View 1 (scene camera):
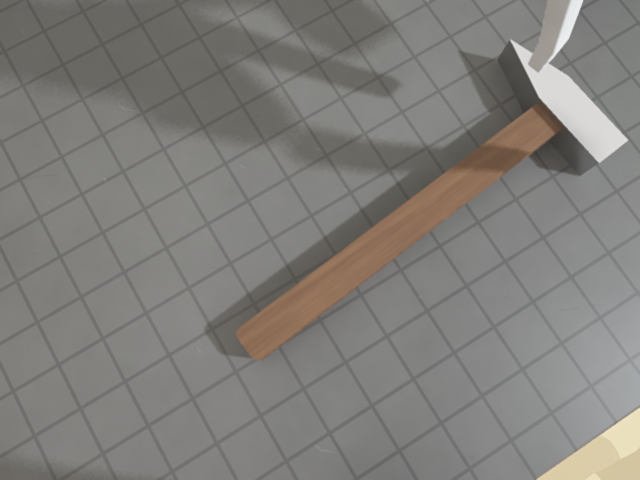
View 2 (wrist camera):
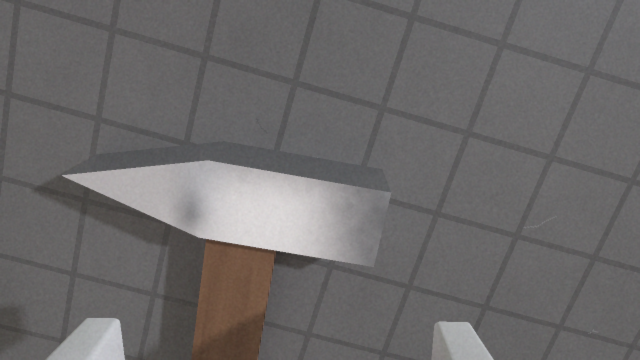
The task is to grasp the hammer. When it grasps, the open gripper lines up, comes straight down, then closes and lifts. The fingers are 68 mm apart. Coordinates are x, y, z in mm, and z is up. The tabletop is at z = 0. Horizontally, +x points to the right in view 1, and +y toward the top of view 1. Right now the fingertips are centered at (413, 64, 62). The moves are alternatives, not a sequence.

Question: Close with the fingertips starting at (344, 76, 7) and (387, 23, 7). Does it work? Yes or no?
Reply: Yes

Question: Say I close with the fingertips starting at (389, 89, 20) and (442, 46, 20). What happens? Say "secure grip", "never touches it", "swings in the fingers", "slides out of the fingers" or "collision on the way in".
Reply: slides out of the fingers

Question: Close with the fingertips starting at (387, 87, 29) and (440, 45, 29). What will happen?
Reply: The fingers miss it, and close on air.

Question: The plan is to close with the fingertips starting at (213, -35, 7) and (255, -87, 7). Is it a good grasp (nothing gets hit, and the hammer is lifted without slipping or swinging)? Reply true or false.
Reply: false

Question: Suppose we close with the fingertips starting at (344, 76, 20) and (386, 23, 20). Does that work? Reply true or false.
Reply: false

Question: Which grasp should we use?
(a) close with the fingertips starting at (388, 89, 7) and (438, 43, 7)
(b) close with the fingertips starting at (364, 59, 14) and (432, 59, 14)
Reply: (a)
